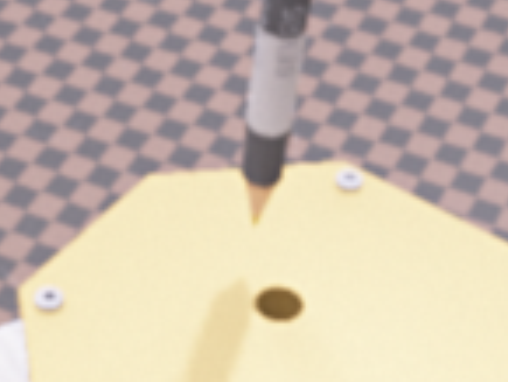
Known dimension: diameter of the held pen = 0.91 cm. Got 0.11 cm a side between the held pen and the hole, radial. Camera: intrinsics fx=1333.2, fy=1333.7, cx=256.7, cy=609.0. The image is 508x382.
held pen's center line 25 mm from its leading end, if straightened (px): [262, 127]
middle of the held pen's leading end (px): [254, 224]
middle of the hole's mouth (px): [279, 304]
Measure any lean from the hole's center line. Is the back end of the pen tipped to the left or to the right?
right
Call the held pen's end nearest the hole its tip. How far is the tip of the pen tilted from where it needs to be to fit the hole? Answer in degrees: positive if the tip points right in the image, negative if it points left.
-3°
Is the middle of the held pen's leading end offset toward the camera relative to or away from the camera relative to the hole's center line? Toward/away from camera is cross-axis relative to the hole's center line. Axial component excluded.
away
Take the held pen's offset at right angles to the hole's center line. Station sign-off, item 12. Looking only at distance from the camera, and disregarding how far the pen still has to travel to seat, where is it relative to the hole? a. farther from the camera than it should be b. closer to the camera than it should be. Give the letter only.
a
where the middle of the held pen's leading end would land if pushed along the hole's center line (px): [251, 261]
